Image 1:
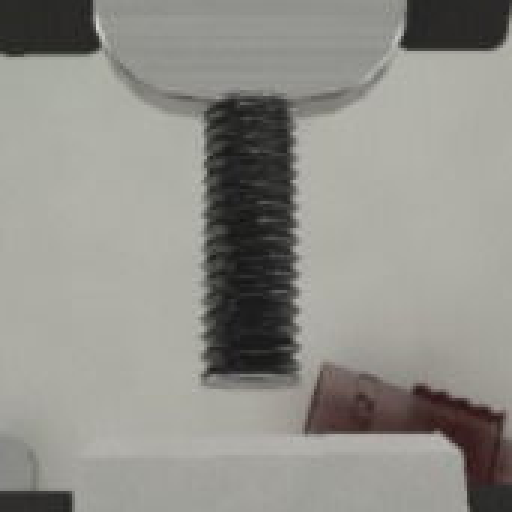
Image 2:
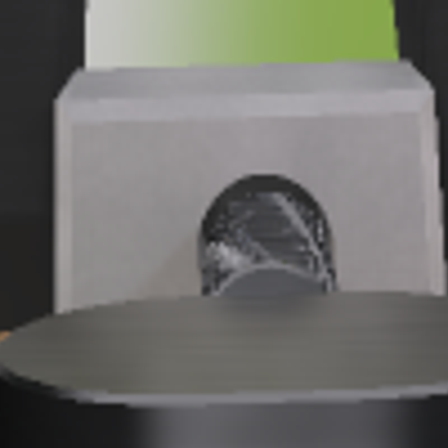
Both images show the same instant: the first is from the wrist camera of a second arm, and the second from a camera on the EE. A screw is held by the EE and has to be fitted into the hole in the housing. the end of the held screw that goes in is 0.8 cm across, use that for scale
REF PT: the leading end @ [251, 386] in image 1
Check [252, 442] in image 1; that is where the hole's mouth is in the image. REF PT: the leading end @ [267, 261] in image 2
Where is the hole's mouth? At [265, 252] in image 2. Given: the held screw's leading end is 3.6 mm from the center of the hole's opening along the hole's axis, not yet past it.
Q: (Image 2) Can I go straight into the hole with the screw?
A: Yes. It's lined up and straight, so slide it straight in.
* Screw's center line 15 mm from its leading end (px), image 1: [250, 178]
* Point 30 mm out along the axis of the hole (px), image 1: [246, 43]
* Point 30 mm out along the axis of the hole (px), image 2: [279, 381]
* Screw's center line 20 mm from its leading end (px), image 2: [271, 343]
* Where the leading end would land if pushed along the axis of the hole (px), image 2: [266, 249]
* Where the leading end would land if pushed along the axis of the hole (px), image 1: [251, 442]
